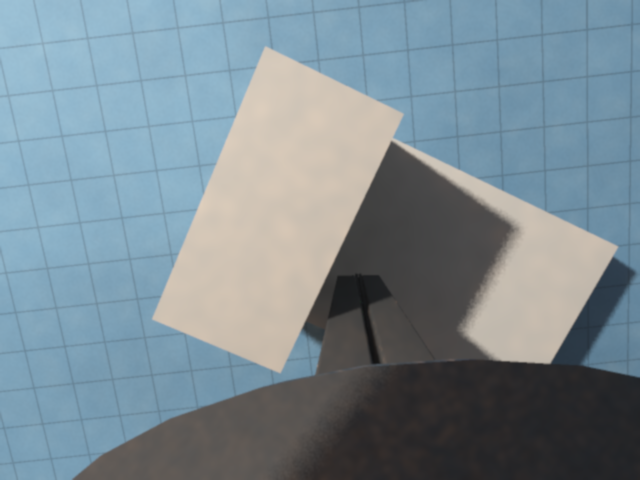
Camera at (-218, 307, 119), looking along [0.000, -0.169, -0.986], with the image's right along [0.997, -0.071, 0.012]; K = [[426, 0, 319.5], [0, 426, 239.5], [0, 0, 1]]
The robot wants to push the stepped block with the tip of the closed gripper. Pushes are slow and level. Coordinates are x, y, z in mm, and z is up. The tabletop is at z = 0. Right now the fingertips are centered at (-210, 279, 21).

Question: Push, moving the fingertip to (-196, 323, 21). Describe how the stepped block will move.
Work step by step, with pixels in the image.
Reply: The push goes from (357, 286) to (408, 86).
In the image, it goes mostly up.
The center of mass is at (362, 240). Projected to the push's height, it's at (365, 244).
The push's line passes through the center of mass.
Pushing up, through the center of mass, slides it with almost no turn.
Answer: It slides along with almost no turn.

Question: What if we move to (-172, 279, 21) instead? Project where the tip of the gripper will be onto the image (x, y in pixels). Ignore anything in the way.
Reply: (514, 274)

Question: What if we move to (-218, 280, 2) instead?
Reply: (320, 267)

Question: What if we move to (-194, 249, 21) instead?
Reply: (425, 397)

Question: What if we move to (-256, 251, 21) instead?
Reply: (178, 409)
